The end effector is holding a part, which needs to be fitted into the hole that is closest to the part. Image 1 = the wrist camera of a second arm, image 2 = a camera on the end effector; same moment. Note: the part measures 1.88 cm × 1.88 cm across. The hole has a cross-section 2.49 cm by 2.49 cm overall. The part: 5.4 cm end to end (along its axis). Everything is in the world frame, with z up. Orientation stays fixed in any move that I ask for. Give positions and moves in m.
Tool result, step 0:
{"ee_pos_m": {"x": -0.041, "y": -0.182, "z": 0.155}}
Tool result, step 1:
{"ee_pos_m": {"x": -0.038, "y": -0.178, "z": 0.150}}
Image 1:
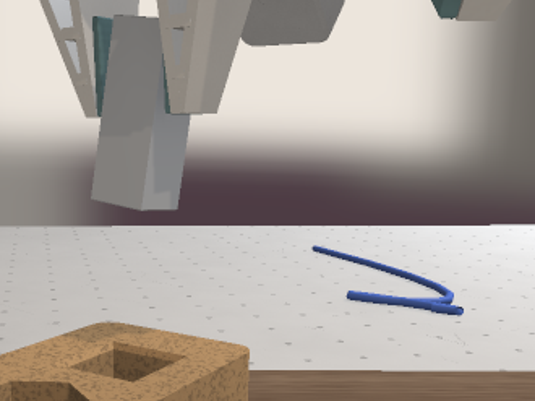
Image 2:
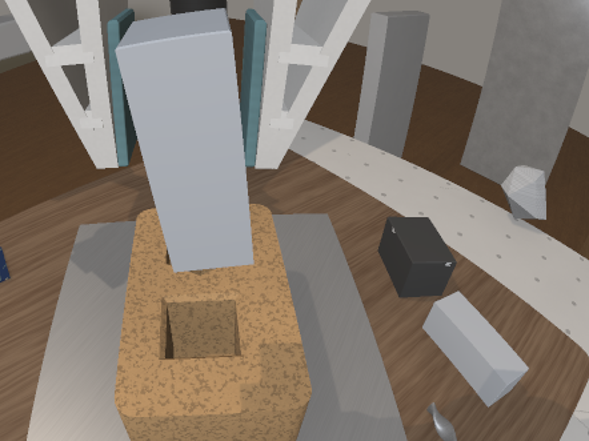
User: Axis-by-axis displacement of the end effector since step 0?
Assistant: {"x": 0.003, "y": 0.004, "z": -0.005}

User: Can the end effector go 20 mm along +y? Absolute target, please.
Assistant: {"x": -0.038, "y": -0.158, "z": 0.150}
